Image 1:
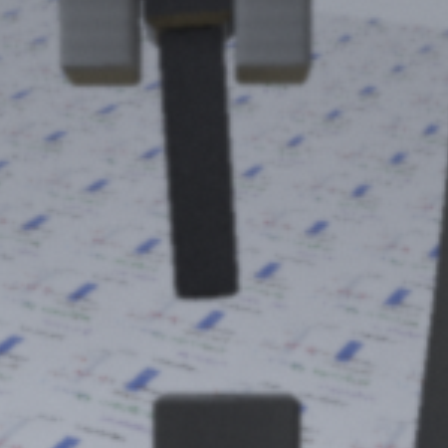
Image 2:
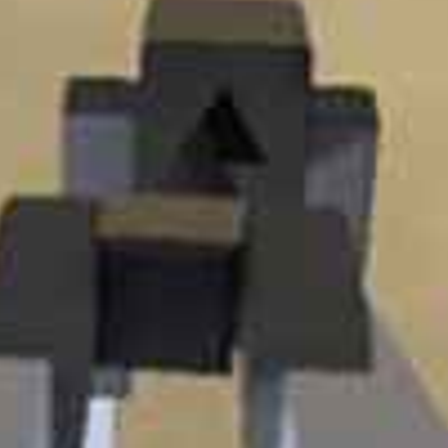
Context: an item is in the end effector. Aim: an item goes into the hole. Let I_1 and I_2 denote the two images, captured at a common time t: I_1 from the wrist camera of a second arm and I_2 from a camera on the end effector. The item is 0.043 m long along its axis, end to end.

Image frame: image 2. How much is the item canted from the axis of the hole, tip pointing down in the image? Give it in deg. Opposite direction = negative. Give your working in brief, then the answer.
Tip at [200, 167]
30 mm back along its center line: [177, 259]
If it were straight, that would be at [200, 273]
The difference has a component of 13.6 px up in the image
At about 12.17 px/mm, that's 13.6 / 12.17 = 1.1 mm
Its back end leans asin(1.1 / 30) = 2° that way, so its tip points down in the image
=> +2
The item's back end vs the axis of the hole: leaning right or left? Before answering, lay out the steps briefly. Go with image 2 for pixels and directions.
Tip at [200, 167]
30 mm back along its center line: [177, 259]
If it were straight, that would be at [200, 273]
The difference has a component of 23.3 px left
At about 12.85 px/mm, that's 23.3 / 12.85 = 1.8 mm
Its back end leans asin(1.8 / 30) = 3° that way, so its tip points right
=> left
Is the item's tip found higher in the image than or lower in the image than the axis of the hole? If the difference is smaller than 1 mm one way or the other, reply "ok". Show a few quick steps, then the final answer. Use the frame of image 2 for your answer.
Tip at [200, 167], hole at [222, 136]
Gap along the axis ≈ 11.2 mm
Pushed straight in, it lands at [200, 135]
Its miss has a component of 0.3 px up in the image
Scale that way ≈ 9.95 px/mm
Offset = 0.3 / 9.95 = 0.0 mm
=> ok
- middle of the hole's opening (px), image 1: [226, 396]
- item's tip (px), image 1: [207, 299]
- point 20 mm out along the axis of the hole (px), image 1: [226, 222]
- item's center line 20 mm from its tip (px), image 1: [196, 122]
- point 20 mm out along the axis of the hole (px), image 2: [225, 195]
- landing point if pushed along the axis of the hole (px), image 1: [208, 396]
